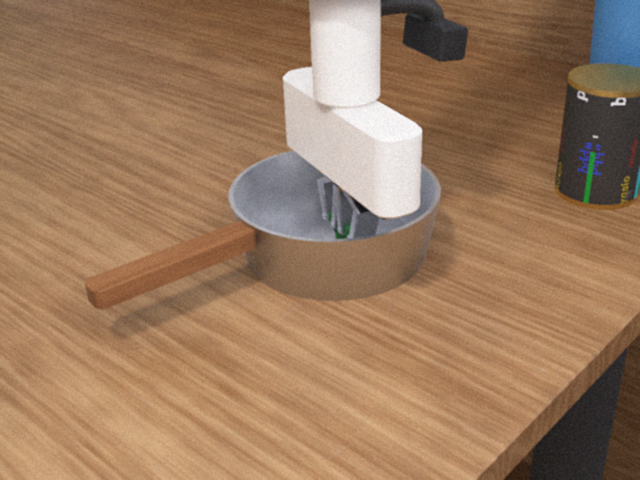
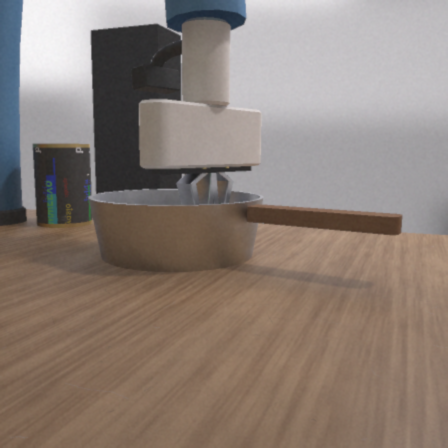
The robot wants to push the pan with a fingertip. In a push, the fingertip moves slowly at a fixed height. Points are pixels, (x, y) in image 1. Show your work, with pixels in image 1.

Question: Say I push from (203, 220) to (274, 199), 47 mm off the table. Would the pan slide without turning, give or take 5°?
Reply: Center of mass: (328, 232)
Looking along the push, its line passes 30 mm left of the center of mass.
Pushing on the left turns it clockwise.
Answer: No.
